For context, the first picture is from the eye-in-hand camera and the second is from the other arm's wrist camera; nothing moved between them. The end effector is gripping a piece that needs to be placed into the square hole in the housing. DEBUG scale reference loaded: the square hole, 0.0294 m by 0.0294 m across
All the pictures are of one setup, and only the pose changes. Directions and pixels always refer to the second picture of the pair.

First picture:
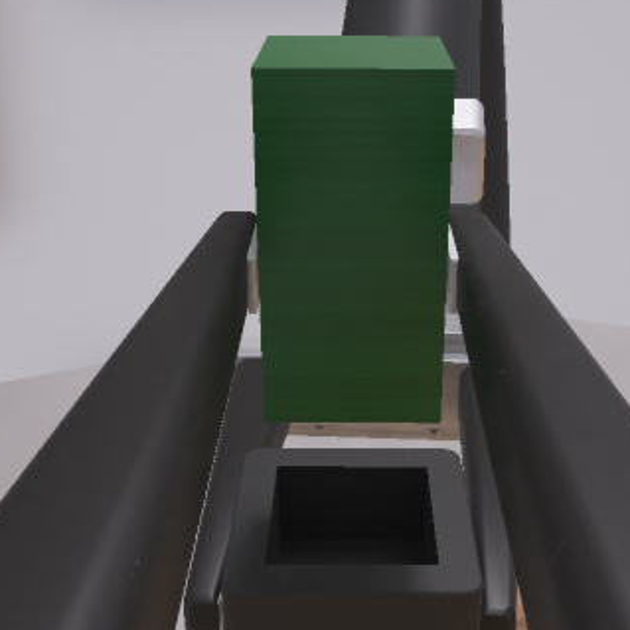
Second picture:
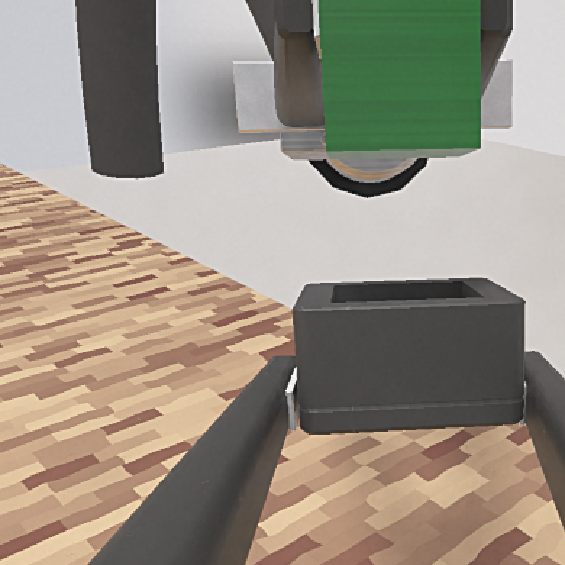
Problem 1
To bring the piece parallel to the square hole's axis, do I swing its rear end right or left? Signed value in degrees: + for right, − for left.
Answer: 0
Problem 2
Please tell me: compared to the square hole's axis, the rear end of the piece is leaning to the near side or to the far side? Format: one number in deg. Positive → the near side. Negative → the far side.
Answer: 0
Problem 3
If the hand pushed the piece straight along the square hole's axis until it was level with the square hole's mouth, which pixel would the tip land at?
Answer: [403, 290]

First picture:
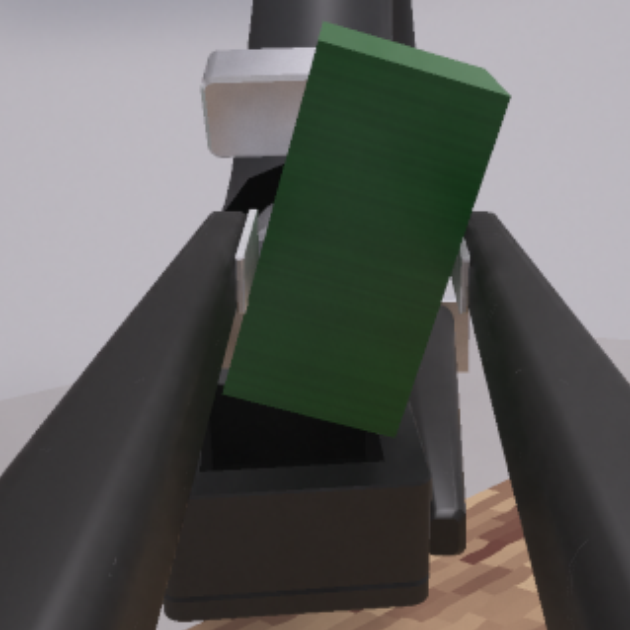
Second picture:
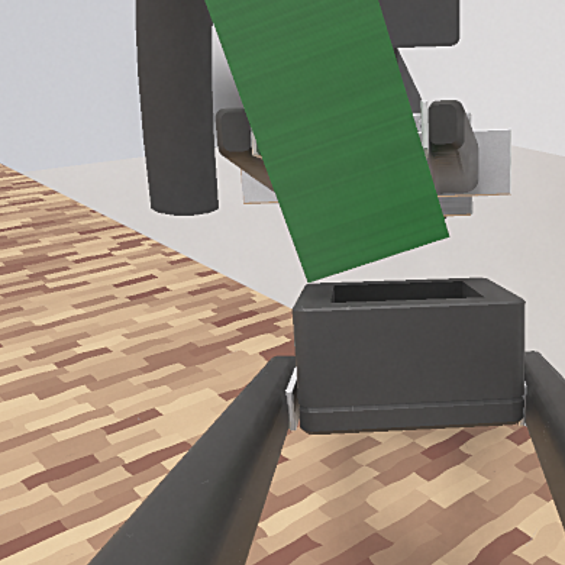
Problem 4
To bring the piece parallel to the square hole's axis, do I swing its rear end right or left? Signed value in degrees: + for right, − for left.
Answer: 16
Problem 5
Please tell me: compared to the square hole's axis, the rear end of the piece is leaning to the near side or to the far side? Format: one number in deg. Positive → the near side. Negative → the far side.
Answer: 1
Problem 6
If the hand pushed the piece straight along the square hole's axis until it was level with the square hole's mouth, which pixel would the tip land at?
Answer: [383, 291]

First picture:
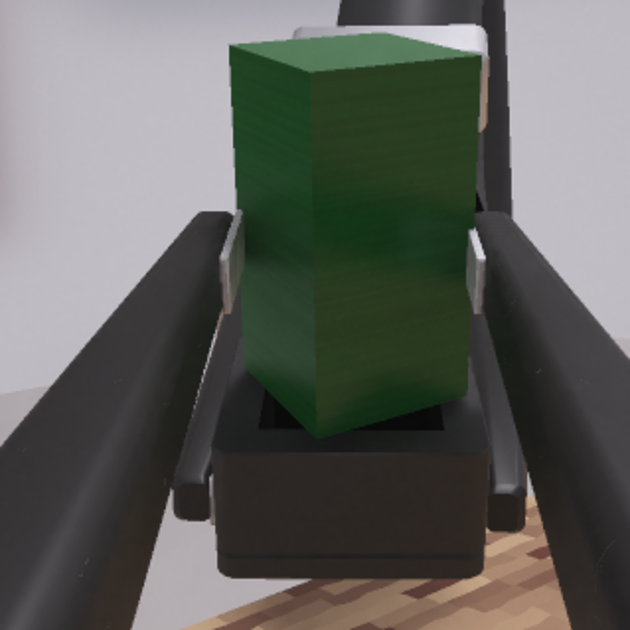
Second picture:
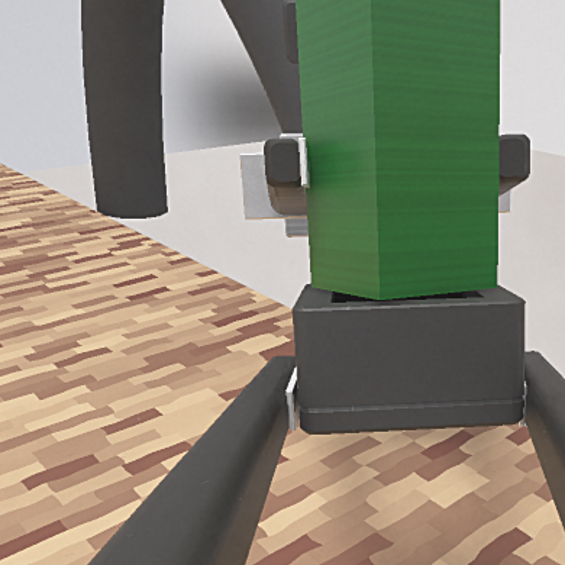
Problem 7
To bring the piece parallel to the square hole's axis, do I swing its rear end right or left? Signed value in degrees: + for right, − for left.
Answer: 0
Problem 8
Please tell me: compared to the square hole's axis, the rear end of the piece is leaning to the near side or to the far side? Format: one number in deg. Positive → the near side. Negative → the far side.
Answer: 0
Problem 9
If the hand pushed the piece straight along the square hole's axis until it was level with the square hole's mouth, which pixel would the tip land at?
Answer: [402, 291]

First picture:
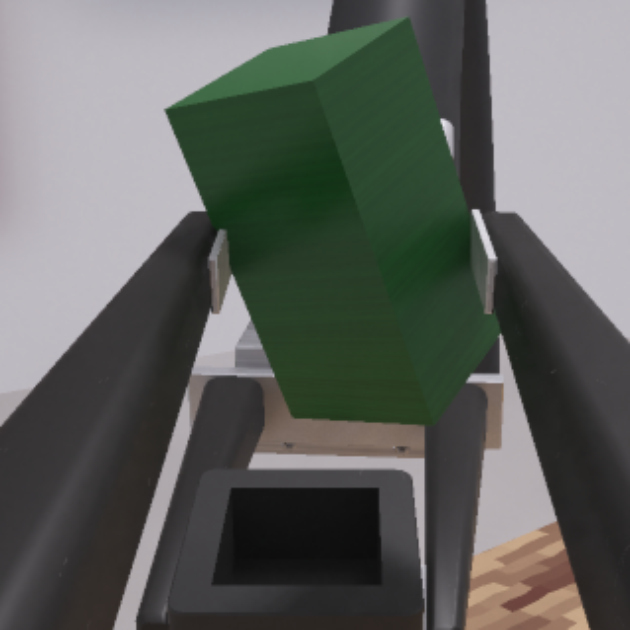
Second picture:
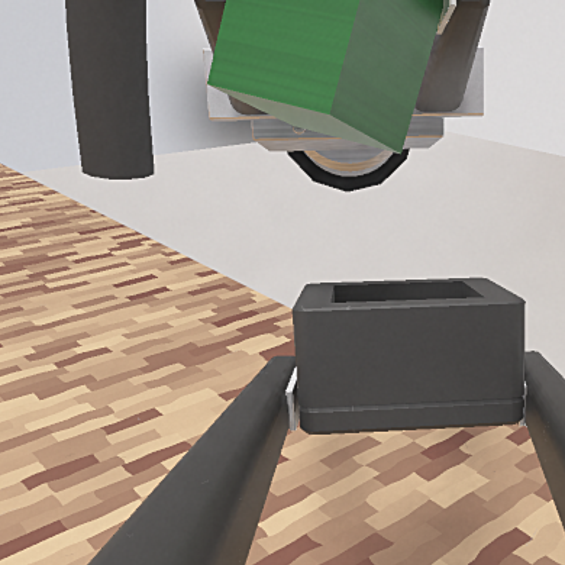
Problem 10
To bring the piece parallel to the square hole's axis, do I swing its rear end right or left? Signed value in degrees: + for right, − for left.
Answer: -19
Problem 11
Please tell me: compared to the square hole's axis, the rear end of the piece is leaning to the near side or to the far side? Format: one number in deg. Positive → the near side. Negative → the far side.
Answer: -2
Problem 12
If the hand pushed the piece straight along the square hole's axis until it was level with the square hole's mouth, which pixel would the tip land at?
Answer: [319, 293]

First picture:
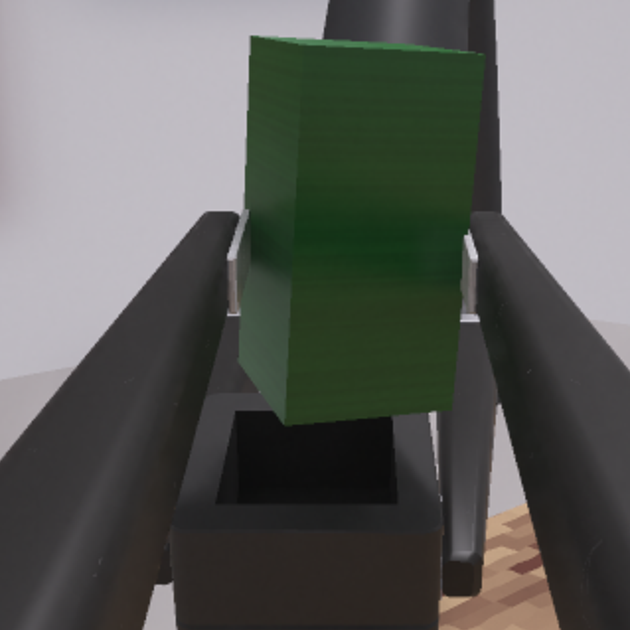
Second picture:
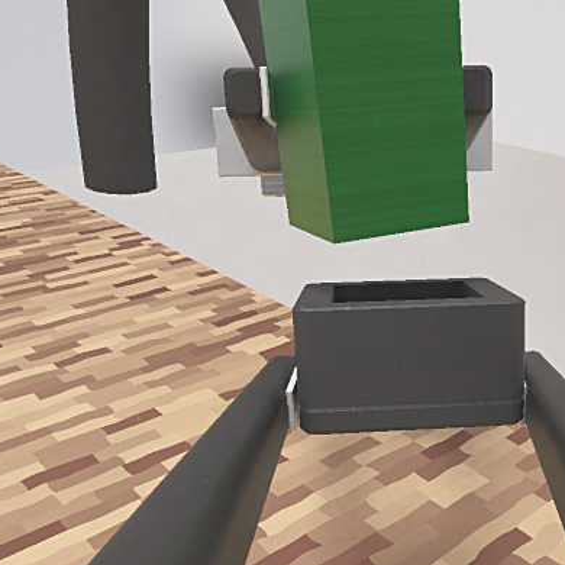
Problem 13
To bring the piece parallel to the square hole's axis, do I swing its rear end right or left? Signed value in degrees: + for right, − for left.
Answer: 3
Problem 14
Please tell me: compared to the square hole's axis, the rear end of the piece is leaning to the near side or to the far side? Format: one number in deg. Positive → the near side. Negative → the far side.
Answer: 8
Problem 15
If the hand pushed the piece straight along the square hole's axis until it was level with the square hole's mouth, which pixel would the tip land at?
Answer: [378, 291]

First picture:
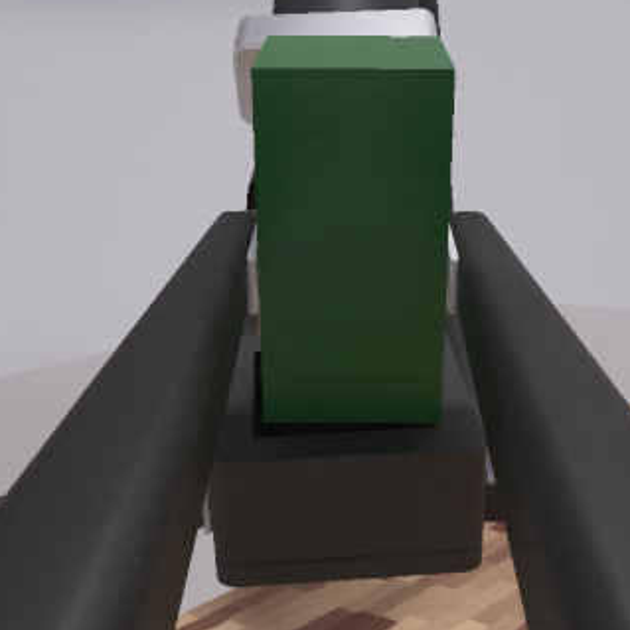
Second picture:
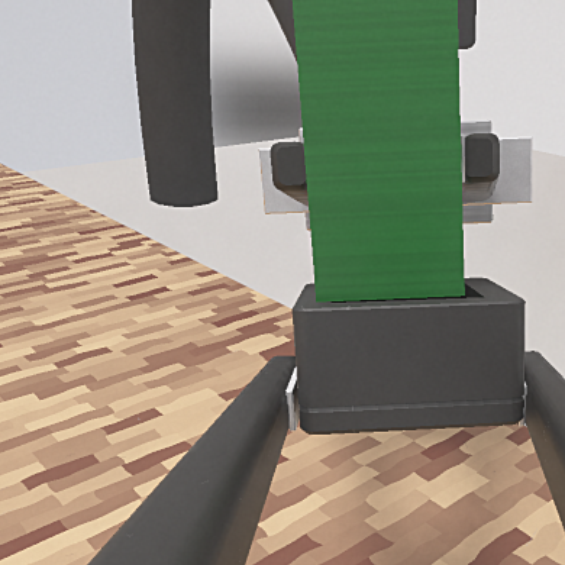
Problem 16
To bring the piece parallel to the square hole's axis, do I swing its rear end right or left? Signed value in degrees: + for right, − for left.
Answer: 1
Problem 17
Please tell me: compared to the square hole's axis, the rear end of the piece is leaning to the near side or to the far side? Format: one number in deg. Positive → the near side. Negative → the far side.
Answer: 0
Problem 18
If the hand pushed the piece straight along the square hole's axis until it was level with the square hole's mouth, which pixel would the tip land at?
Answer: [392, 291]
